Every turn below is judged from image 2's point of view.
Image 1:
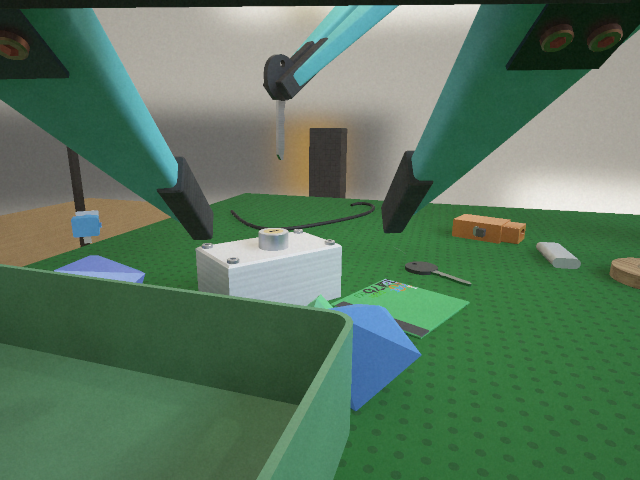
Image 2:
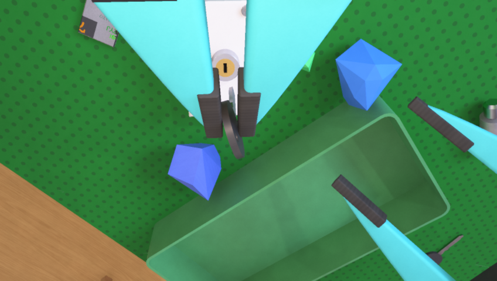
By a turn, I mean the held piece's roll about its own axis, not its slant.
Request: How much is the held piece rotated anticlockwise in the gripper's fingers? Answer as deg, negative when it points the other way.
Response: +16.0
